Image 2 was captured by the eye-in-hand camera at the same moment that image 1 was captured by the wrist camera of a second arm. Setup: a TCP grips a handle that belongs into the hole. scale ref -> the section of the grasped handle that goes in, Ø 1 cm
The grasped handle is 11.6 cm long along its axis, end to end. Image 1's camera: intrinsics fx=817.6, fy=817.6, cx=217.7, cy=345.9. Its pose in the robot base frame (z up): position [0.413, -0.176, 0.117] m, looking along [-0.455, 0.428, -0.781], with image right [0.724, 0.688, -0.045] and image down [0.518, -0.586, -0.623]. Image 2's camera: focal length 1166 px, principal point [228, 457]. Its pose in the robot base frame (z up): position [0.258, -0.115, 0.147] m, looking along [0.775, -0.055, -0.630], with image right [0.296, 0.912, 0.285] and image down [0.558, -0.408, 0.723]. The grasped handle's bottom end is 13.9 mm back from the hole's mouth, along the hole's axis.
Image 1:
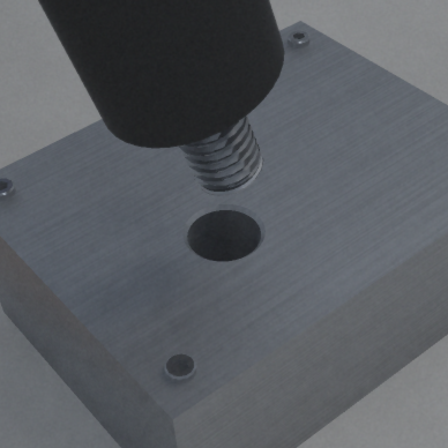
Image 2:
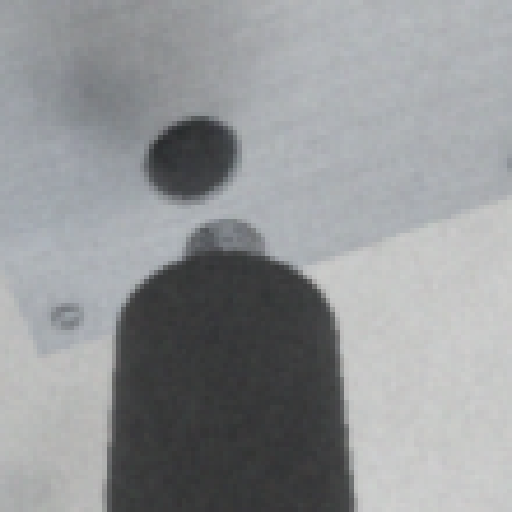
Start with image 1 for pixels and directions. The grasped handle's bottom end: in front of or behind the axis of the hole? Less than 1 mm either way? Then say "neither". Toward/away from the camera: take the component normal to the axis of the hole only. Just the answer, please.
in front

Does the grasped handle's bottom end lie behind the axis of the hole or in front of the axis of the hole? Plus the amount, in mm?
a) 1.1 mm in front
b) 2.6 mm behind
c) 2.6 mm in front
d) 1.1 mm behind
c

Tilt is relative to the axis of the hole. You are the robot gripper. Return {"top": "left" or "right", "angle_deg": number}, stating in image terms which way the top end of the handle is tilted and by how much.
{"top": "left", "angle_deg": 16}

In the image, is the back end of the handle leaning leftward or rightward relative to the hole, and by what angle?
Leftward, 16°

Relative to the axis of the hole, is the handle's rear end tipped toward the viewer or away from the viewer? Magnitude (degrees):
4° toward

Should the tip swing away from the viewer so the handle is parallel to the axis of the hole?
no
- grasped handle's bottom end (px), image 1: [230, 170]
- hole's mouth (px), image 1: [223, 232]
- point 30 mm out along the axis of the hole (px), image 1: [214, 55]
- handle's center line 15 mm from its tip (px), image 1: [193, 86]
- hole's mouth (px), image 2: [193, 162]
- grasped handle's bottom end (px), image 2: [225, 251]
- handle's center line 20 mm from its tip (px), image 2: [227, 365]
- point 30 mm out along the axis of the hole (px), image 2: [268, 322]
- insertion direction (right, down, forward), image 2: [-0.29, -0.72, 0.63]
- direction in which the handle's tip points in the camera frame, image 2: [-0.01, -0.71, 0.70]
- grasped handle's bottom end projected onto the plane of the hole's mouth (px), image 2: [193, 183]
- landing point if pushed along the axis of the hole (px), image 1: [233, 243]

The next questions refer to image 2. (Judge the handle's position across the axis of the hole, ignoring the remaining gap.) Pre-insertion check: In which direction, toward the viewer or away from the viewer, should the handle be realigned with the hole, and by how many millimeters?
Toward the viewer, 2.8 mm
